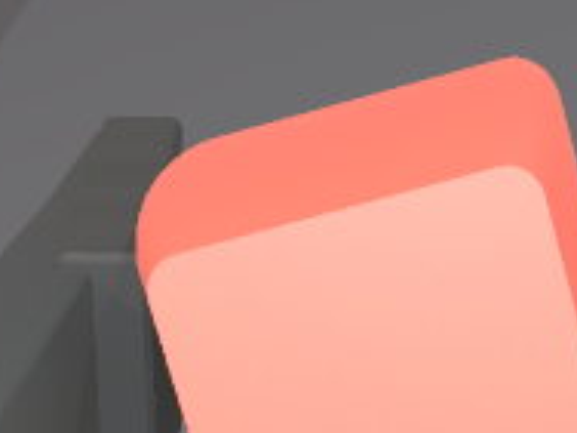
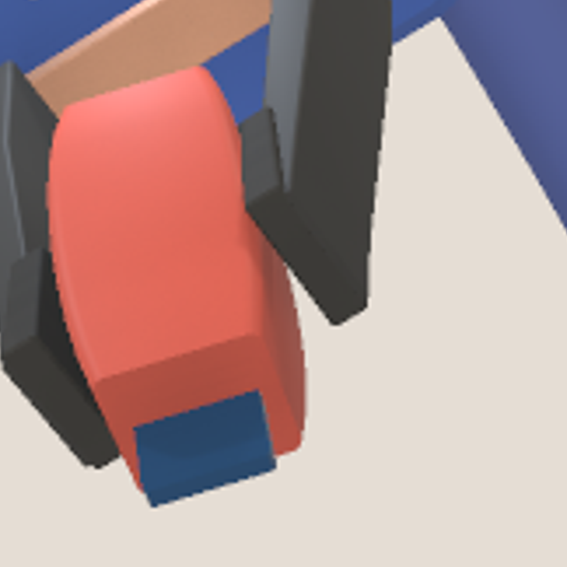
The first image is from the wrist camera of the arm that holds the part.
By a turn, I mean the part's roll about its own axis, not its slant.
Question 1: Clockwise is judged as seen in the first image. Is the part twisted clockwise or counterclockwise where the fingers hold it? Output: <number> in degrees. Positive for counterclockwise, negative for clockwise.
+16
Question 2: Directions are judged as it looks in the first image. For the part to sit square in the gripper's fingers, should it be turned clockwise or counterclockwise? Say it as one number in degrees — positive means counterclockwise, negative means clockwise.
-16
